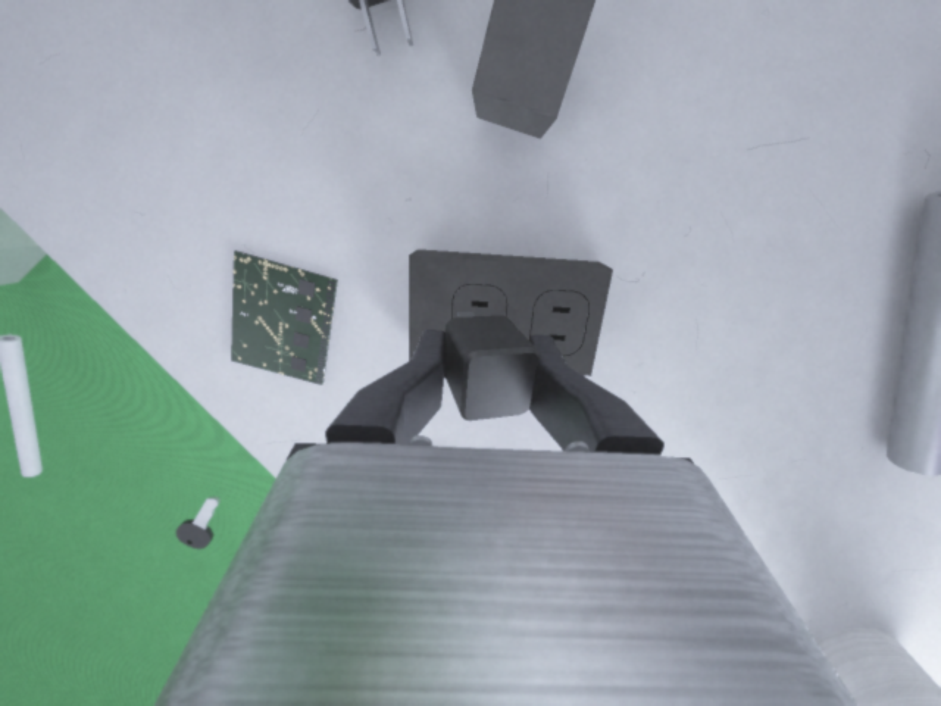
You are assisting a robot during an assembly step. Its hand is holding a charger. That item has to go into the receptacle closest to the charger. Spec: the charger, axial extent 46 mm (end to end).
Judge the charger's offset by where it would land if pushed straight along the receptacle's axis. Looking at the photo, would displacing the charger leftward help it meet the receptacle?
No

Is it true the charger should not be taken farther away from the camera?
Yes

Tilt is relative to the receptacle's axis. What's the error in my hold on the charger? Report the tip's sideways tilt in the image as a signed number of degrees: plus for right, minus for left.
-19°

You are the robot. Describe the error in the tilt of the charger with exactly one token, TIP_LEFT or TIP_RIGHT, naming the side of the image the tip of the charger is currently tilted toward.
TIP_LEFT

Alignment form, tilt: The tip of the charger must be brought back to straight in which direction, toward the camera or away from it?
The tip must be brought back 3° away from the camera.

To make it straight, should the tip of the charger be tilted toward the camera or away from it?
The tip should be tilted 3° away from the camera.

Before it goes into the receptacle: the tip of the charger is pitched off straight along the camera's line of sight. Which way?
Toward the lens
